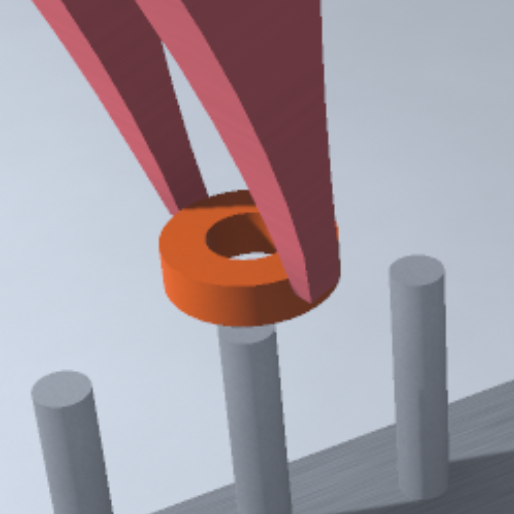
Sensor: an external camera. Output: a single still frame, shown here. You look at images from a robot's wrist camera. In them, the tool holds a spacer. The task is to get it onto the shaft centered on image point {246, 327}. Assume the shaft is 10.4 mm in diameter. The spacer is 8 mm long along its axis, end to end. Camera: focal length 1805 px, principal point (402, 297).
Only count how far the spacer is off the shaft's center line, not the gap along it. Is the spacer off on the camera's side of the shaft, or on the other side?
the camera's side
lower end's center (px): (252, 276)
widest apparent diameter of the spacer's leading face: 177 px
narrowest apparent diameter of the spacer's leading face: 98 px
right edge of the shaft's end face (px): (275, 324)
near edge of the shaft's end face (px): (248, 343)
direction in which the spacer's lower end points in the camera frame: [0.03, 0.82, 0.57]
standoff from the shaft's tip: 22 mm
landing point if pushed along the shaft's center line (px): (263, 383)
